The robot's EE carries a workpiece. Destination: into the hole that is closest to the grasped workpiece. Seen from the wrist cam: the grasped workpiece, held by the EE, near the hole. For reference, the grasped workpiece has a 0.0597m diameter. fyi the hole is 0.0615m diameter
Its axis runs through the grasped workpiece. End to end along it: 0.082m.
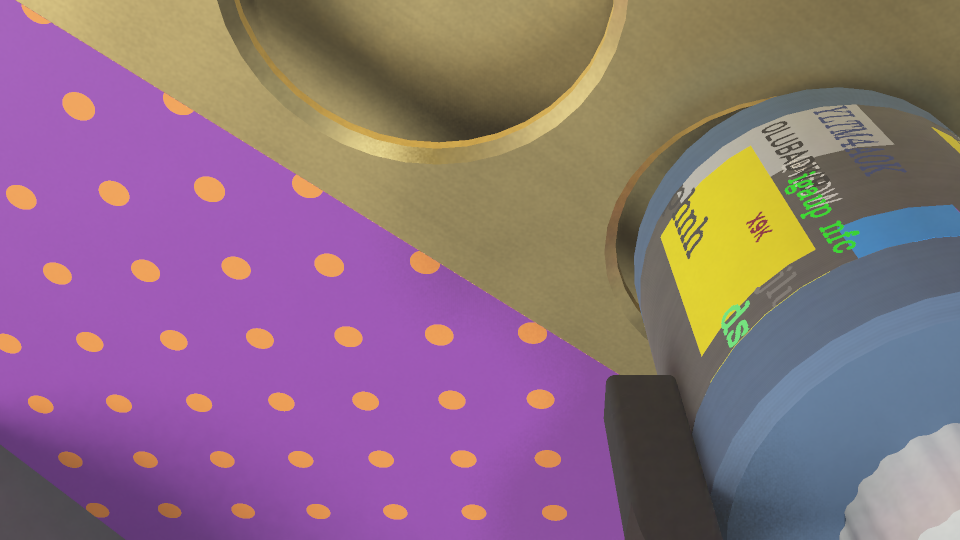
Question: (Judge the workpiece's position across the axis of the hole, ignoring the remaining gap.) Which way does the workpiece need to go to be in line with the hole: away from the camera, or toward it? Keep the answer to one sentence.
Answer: It needs to go away from the camera.
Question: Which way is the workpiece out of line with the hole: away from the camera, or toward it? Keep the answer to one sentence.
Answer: It is out of line toward the camera.
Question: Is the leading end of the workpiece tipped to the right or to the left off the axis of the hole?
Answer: left
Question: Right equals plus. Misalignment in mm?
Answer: 3 mm
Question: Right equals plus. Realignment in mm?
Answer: -3 mm
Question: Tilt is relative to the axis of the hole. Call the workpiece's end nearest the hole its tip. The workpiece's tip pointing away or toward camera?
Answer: away
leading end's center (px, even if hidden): [807, 252]
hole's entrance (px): [788, 253]
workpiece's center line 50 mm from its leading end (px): [910, 422]
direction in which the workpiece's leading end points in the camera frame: [0.00, -0.46, 0.89]
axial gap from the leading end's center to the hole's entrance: 7 mm
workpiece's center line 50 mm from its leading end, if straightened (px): [855, 482]
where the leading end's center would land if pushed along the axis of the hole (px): [802, 228]
